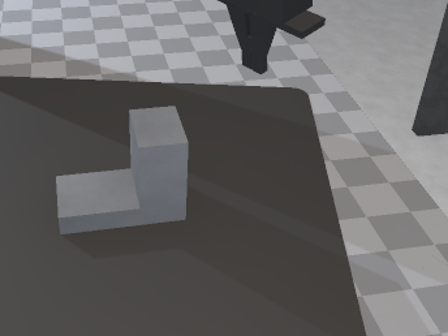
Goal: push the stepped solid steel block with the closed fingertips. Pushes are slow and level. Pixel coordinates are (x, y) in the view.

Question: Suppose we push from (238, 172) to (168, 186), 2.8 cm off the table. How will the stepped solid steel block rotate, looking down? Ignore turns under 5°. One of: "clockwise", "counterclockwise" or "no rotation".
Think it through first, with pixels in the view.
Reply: In the view, it goes mostly left.
The center of mass is at (140, 175). Projected to the push's height, it's at (140, 169).
The push's line passes below the center of mass.
Pushing left, below the center of mass, turns it clockwise.
Answer: clockwise
